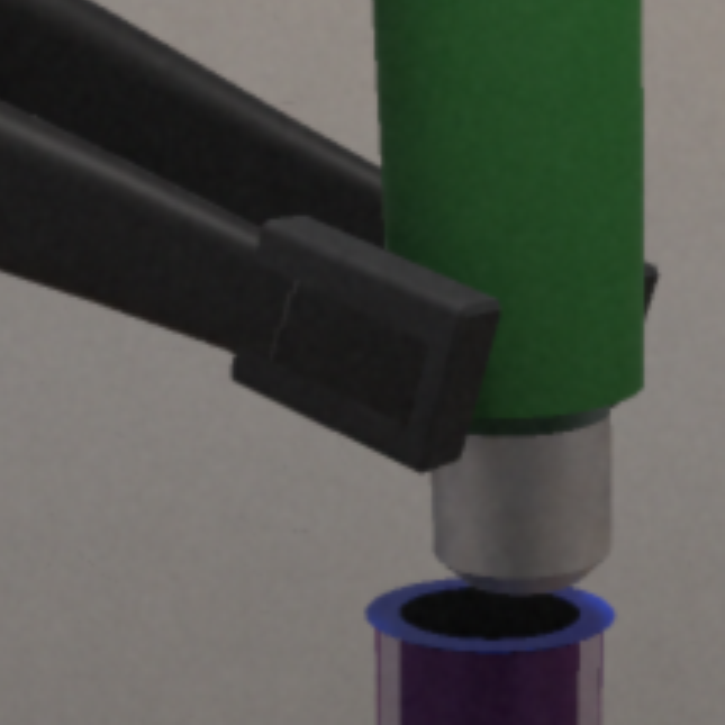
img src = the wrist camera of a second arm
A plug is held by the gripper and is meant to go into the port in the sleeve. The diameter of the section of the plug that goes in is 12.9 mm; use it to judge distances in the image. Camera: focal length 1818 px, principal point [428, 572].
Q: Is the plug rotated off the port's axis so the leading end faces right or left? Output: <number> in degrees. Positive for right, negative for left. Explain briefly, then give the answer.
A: Leading end at [523, 572]
30 mm back along its center line: [511, 153]
If it were straight, that would be at [530, 150]
The difference has a component of 18.8 px left
At about 14.79 px/mm, that's 18.8 / 14.79 = 1.3 mm
Its tail end leans asin(1.3 / 30) = 2° that way, so its leading end points right
Final answer: +2

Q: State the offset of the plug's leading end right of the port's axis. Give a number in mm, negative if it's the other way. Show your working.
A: Leading end at [523, 572], port at [489, 612]
Gap along the axis ≈ 4.3 mm
Pushed straight in, it lands at [523, 629]
Its miss has a component of 33.5 px right
Scale that way ≈ 13.44 px/mm
Offset = 33.5 / 13.44 = 2.5 mm
Final answer: +2.5

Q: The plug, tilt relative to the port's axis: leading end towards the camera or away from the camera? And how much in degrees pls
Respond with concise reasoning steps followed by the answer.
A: If it were straight, the plug would be seen about 74° from end-on
It's seen about 70° from end-on
Its tail end leans 74 - 70 = 4° towards the camera, so its leading end points away from the camera
Final answer: 4° away

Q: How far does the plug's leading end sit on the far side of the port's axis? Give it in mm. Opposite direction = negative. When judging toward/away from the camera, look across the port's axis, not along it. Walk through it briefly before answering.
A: Leading end at [523, 572], port at [489, 612]
Gap along the axis ≈ 4.3 mm
Pushed straight in, it lands at [523, 629]
Its miss has a component of 16.1 px towards the camera
Scale that way ≈ 4.04 px/mm
Offset = 16.1 / 4.04 = 4.0 mm
Final answer: -4.0

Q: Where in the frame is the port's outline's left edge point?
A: [399, 611]

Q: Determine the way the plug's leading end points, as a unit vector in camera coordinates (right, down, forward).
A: [0.05, 0.94, 0.34]
